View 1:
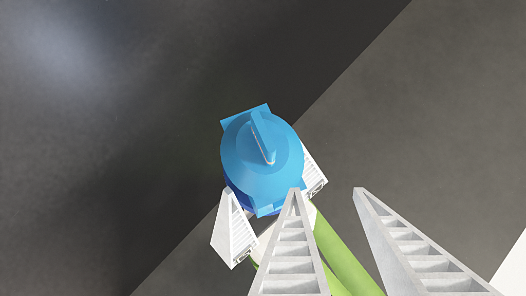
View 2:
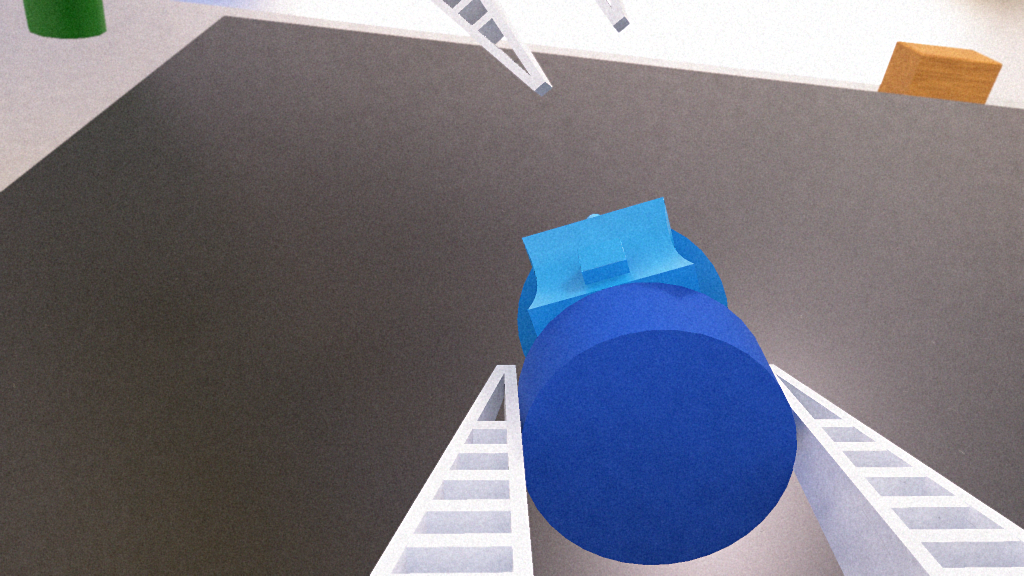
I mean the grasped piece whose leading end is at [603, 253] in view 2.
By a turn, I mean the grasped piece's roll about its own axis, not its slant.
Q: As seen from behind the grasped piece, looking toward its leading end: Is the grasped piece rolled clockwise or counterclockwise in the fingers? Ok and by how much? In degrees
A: Counterclockwise, 18°
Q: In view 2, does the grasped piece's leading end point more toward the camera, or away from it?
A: Away
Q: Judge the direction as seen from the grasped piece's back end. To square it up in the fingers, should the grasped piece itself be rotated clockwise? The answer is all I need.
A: Yes
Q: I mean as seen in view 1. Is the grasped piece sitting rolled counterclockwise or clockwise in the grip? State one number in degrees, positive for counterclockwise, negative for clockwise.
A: -18
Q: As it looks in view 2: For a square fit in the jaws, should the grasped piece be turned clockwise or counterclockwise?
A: Clockwise
